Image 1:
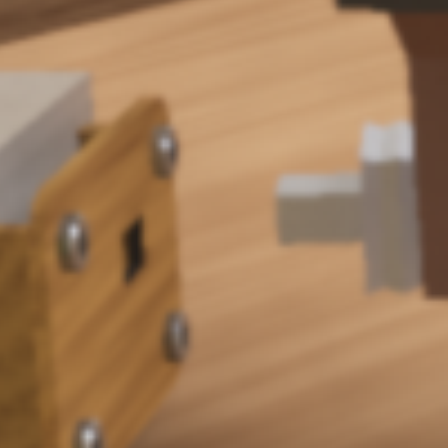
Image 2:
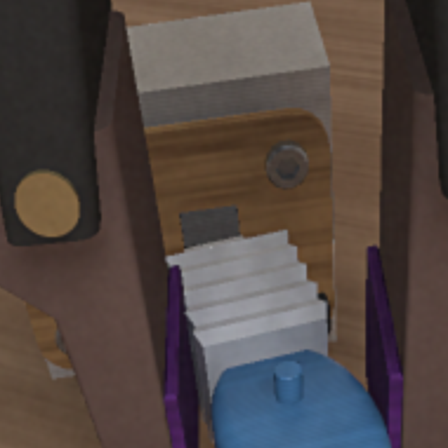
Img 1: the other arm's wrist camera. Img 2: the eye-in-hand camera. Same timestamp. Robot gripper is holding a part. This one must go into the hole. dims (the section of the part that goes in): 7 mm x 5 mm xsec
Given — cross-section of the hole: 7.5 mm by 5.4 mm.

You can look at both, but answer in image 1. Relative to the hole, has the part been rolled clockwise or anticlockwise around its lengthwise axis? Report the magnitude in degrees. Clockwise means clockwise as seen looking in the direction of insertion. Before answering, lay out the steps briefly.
Across its leading end, its midline runs from [277, 185] to [279, 235]
Matched to the hole, that would run from [277, 185] to [279, 235]
So it's rolled about 0°
Answer: 0°
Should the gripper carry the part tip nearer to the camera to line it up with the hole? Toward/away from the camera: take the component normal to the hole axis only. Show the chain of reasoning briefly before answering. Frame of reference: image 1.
Image 1: leading end at [278, 210], hole at [133, 250]
Image 2: leading end at [215, 261], hole at [210, 229]
Let g be the gap along the axis, d the offset away from image 1's camera, and s the offset downward in image 1
s ≈ -3.9 mm
In image 1 it looks 13.8 mm out along the axis: 0.96 g + 0.28 d = 13.8
In image 2 it looks 0.1 mm across the axis (right is positive): 0.96 d - 0.28 s = 0.1
Solving: g = 14.7 mm, d = -1.0 mm
Answer: no
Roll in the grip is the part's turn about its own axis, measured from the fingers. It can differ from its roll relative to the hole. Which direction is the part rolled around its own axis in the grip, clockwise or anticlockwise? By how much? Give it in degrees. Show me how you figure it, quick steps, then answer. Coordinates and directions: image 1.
Across its leading end, its midline runs from [277, 185] to [279, 235]
Square in the fingers, that would run from [277, 185] to [279, 235]
So it's rolled about 0°
Answer: 0°
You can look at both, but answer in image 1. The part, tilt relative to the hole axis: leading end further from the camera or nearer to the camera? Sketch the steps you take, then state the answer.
Leading end at [278, 210]
10 mm back along its center line: [381, 206]
If it were straight, that would be at [379, 210]
The difference has a component of 3.3 px further from the camera
At about 2.07 px/mm, that's 3.3 / 2.07 = 1.6 mm
Its back end leans asin(1.6 / 10) = 9° that way, so its leading end points nearer to the camera
Answer: nearer
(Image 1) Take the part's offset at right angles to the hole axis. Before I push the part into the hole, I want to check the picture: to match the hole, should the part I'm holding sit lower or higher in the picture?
lower
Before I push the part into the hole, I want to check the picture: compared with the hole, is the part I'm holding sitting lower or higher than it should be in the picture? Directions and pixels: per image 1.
higher
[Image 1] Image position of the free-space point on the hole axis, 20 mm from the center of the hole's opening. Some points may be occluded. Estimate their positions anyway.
[333, 251]
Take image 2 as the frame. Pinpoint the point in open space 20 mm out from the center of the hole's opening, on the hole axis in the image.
[221, 318]
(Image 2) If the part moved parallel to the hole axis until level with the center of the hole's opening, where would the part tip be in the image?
[208, 198]
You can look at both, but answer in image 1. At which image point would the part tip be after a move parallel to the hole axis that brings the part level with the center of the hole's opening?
[131, 209]
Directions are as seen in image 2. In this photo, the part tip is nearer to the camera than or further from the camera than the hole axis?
nearer
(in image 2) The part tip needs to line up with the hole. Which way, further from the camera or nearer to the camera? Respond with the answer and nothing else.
further
